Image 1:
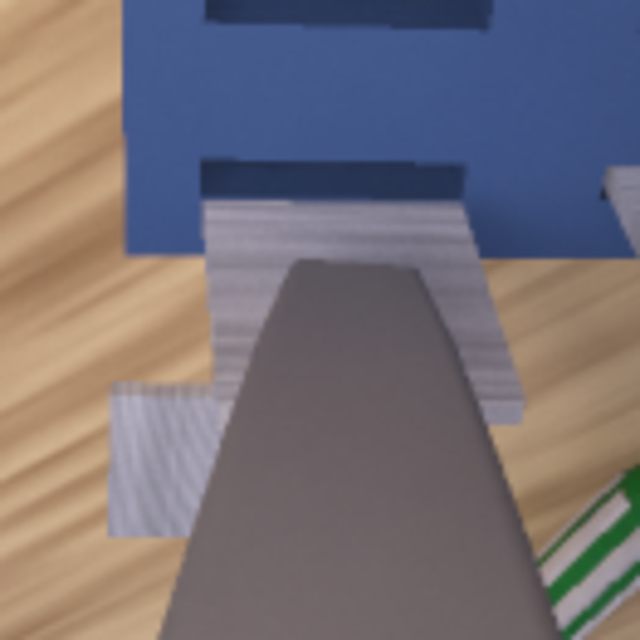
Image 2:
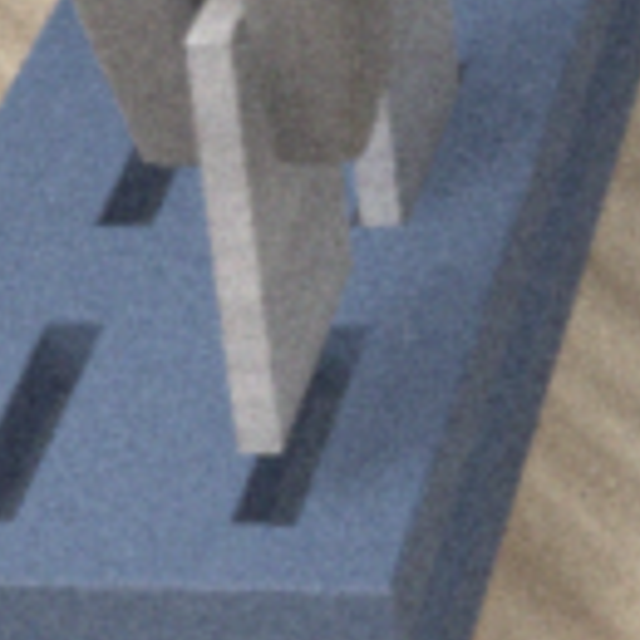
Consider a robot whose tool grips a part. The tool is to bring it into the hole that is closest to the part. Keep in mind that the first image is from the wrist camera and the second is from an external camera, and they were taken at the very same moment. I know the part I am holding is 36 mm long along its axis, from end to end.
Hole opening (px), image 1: (334, 180)
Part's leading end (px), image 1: (333, 212)
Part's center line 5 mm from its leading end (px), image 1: (337, 236)
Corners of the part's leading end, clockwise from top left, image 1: (203, 199), (461, 202), (457, 225), (202, 223)
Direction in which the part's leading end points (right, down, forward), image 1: [-0.12, -0.62, 0.77]
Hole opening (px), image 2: (302, 421)
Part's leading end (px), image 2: (298, 357)
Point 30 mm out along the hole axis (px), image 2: (262, 93)
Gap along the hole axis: 6.4 mm
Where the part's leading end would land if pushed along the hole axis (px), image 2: (306, 426)
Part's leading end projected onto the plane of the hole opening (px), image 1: (327, 183)
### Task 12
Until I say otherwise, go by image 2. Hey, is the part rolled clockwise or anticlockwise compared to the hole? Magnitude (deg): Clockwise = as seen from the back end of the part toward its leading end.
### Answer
0 degrees
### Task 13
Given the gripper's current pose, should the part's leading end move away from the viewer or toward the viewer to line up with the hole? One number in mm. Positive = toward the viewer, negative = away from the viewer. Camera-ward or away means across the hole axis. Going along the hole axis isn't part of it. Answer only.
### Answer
-0.9
